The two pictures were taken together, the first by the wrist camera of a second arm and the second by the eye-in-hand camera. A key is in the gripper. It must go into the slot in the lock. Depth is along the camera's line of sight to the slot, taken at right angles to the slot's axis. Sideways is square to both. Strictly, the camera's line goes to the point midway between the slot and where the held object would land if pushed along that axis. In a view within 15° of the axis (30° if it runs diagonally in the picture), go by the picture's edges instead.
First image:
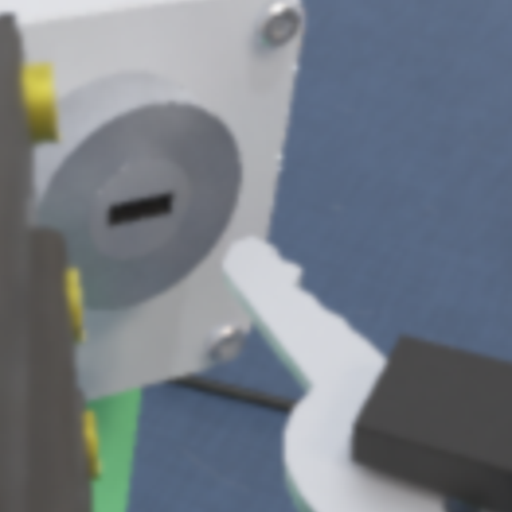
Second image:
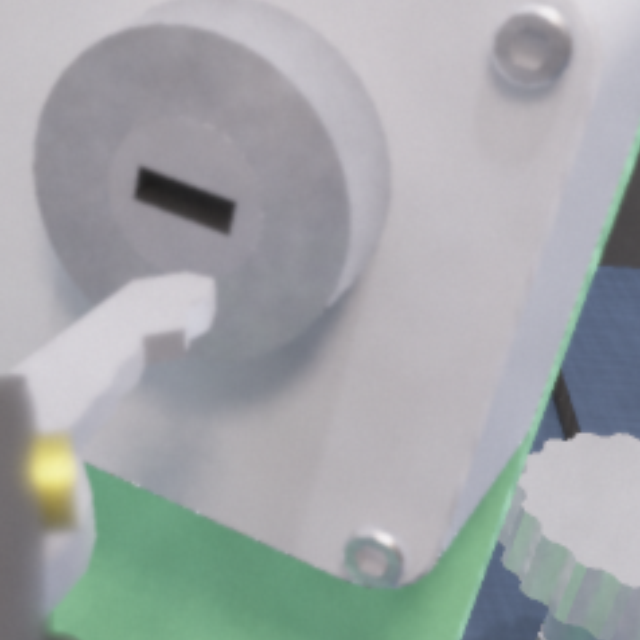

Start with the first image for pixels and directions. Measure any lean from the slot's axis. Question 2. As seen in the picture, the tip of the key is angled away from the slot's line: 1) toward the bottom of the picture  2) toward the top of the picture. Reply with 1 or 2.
2

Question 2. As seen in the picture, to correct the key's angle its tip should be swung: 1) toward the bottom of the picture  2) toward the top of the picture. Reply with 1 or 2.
1
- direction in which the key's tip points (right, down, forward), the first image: [-0.34, -0.53, 0.78]
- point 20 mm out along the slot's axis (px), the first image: (228, 295)
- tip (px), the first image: (242, 247)
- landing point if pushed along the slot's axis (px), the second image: (263, 235)
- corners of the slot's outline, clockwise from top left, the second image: (138, 164), (237, 201), (229, 236), (133, 199)
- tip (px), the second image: (200, 290)
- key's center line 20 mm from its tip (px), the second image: (50, 408)
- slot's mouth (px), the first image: (140, 209)
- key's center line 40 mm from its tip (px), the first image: (431, 482)
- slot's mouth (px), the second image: (184, 200)
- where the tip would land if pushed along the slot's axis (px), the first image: (191, 200)
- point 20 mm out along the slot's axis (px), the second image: (65, 294)

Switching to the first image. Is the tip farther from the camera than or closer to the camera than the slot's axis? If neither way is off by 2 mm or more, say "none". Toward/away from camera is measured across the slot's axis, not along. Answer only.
farther

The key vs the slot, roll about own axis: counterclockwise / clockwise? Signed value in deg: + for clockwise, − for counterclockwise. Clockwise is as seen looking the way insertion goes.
-13

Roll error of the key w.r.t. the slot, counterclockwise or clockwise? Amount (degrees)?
counterclockwise, 13°
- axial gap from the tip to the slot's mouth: 12 mm
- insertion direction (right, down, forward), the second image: [0.53, -0.49, 0.69]

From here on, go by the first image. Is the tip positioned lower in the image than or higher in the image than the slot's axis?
higher

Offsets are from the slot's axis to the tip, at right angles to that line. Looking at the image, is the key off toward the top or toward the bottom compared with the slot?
It's off toward the top of the image.

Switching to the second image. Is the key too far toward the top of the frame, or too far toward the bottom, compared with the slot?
Too far toward the bottom

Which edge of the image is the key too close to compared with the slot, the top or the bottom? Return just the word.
bottom
